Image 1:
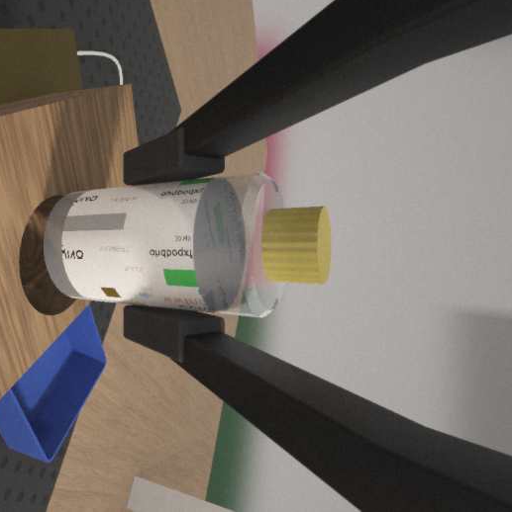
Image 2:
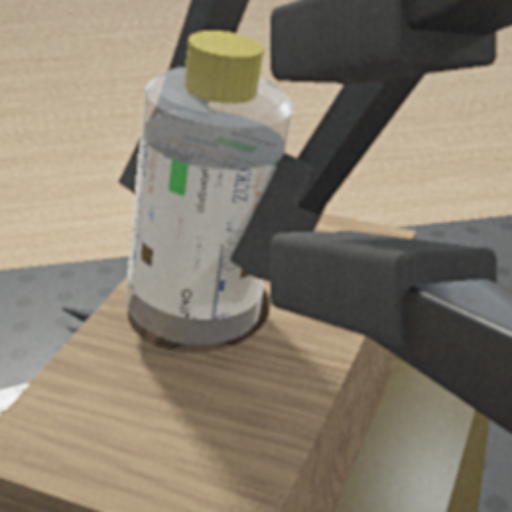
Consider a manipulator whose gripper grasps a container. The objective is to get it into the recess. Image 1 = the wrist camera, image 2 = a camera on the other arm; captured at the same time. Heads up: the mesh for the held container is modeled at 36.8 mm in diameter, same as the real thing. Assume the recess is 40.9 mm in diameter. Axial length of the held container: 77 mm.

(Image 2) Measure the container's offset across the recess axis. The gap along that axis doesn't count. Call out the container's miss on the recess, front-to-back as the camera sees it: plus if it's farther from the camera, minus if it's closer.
-6.2 mm
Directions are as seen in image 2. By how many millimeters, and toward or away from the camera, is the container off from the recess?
6.2 mm toward the camera.
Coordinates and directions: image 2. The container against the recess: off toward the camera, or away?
toward the camera
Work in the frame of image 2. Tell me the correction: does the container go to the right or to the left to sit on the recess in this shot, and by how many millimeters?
To the right, 2.0 millimeters
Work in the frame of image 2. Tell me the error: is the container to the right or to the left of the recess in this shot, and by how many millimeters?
To the left, 2.0 millimeters
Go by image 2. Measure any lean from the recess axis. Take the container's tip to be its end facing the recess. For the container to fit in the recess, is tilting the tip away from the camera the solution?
Yes
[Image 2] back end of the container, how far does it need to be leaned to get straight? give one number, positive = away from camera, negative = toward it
-2°
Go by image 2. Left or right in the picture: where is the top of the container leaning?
Right
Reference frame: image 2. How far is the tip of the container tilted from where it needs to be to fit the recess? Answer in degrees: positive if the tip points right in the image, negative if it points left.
-9°
